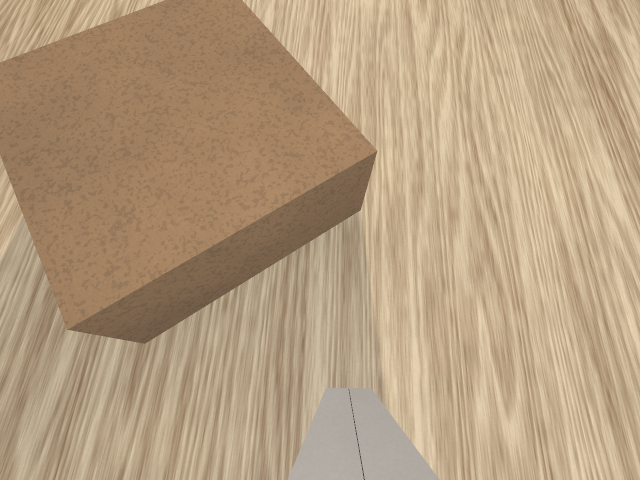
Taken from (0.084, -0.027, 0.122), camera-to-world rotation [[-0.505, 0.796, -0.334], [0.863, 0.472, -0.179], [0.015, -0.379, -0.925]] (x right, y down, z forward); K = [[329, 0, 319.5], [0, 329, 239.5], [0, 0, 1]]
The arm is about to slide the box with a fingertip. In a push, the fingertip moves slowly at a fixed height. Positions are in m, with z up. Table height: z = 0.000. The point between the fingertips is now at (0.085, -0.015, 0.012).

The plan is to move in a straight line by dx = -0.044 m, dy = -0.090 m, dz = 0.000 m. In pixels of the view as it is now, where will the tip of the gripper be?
(199, 168)

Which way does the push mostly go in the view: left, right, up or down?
up

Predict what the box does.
It slides along with almost no turn.
